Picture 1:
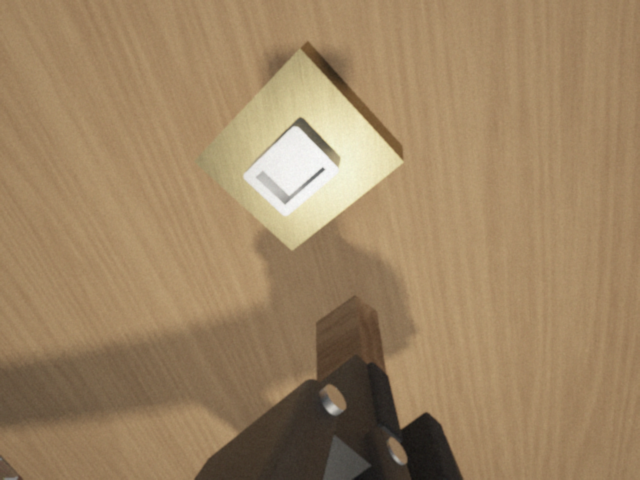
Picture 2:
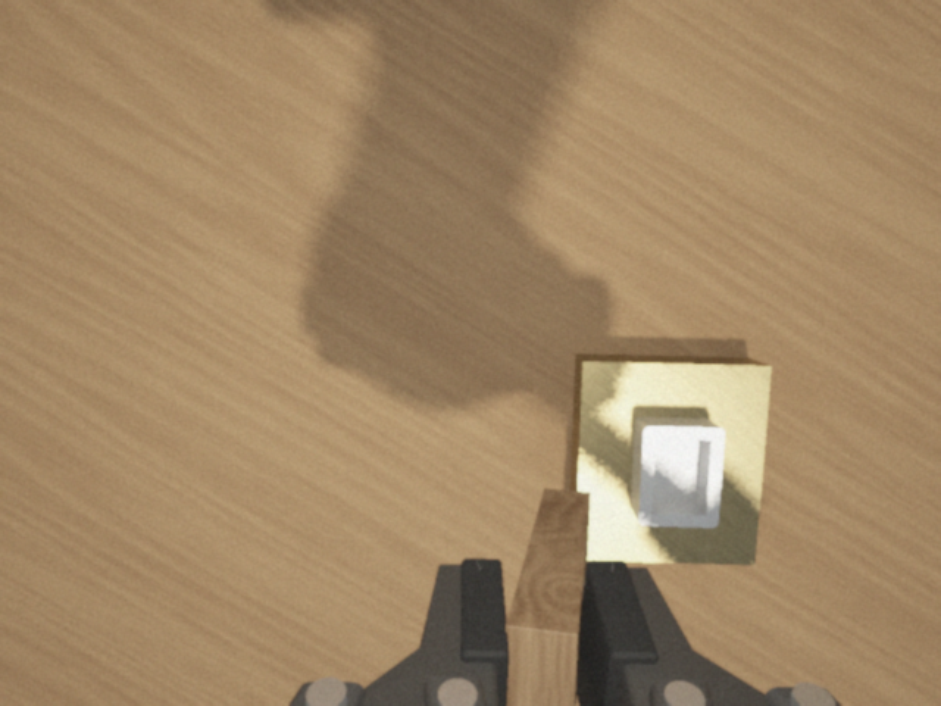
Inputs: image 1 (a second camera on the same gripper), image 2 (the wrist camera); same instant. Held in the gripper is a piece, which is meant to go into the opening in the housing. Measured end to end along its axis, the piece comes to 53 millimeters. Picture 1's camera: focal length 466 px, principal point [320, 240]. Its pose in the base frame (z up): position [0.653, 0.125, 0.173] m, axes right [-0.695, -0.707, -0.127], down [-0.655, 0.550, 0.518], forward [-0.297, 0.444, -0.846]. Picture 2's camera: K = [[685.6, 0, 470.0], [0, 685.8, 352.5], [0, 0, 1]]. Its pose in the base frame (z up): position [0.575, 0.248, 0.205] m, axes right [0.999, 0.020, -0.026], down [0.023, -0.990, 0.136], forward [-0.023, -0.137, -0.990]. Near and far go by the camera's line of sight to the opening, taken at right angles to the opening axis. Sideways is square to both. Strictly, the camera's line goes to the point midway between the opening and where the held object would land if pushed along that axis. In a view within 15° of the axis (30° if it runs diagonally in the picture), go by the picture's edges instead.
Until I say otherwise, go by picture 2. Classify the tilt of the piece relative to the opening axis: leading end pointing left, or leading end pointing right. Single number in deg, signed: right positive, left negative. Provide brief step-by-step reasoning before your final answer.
Leading end at [565, 526]
50 mm back along its center line: [541, 672]
If it were straight, that would be at [607, 669]
The difference has a component of 59.2 px left
At about 7.25 px/mm, that's 59.2 / 7.25 = 8.2 mm
Its rear end leans asin(8.2 / 50) = 9° that way, so its leading end points right
=> 9
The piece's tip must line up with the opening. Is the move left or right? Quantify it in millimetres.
28.8 mm right
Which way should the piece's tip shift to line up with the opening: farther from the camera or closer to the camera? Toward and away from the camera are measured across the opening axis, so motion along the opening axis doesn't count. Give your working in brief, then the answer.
Picture 2: leading end at [565, 526], opening at [681, 477]
Picture 1: leading end at [346, 316], opening at [290, 173]
Let g be the gap along the axis, d the offset away from picture 2's camera, and s the offset to the right in picture 2
s ≈ -28.8 mm
In picture 2 it looks -7.0 mm out along the axis: 0.4 g + 0.9 d + 0.17 s = -7.0
In picture 1 it looks 30.9 mm out along the axis: 0.43 g - 0.88 d + 0.17 s = 30.9
Solving: g = 41.1 mm, d = -20.6 mm
=> farther
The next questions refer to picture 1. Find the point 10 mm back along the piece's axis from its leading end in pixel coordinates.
[348, 343]
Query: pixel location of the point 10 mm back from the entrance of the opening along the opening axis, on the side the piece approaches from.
[284, 185]
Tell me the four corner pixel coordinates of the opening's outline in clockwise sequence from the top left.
[255, 177], [295, 138], [326, 169], [285, 205]
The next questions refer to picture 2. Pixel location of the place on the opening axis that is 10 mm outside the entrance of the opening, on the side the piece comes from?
[692, 490]
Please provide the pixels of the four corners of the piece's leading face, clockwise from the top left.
[544, 488], [590, 492], [587, 564], [541, 559]
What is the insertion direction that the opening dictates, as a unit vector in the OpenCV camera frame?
[0.03, -0.14, 0.99]
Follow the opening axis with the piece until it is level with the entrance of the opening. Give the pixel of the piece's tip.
[548, 466]
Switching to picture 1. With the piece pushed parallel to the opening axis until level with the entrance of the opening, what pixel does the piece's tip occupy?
[354, 243]
